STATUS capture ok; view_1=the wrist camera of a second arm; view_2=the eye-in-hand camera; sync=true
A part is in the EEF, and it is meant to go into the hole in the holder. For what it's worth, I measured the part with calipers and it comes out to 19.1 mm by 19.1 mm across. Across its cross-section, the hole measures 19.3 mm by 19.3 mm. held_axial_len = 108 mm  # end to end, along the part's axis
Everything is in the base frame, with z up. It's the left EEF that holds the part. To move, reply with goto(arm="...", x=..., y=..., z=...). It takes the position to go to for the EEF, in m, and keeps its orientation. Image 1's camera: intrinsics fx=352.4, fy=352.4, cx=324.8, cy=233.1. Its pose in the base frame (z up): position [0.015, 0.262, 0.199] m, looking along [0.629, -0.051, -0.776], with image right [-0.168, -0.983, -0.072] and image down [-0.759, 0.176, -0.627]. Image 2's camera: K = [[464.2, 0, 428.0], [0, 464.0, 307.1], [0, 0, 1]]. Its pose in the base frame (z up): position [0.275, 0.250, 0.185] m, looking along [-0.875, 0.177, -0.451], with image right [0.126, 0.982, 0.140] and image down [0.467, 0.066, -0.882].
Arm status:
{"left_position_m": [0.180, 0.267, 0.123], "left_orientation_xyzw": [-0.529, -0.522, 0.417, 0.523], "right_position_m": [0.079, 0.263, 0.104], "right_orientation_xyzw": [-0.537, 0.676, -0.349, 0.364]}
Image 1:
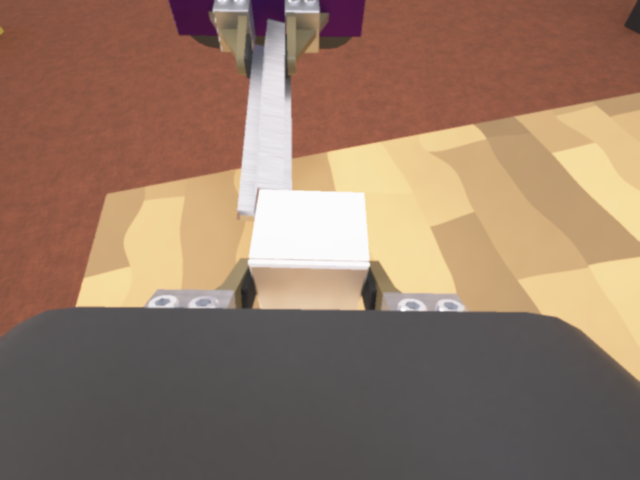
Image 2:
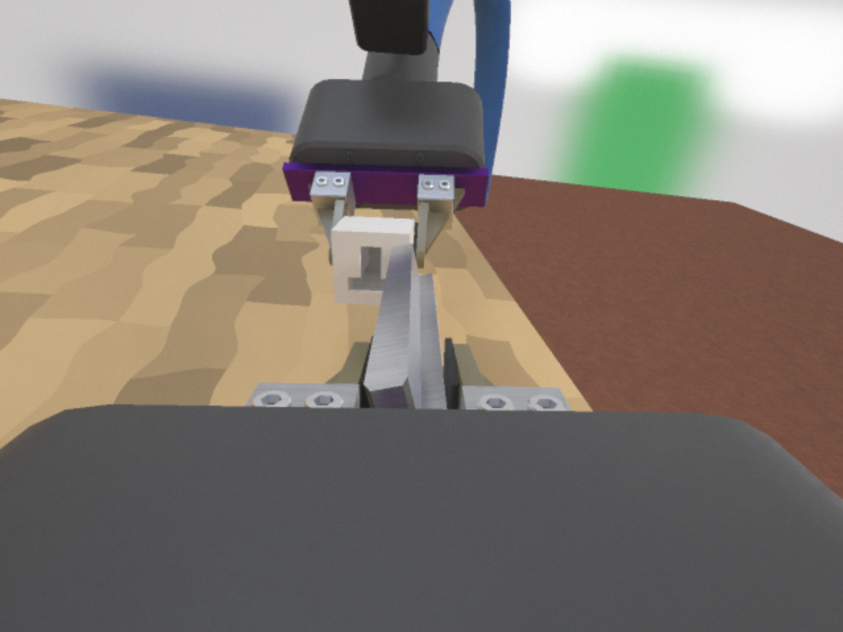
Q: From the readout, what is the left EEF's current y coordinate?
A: 0.267

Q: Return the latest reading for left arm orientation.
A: [-0.529, -0.522, 0.417, 0.523]

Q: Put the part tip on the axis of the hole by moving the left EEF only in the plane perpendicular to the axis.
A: goto(arm="left", x=0.178, y=0.252, z=0.118)
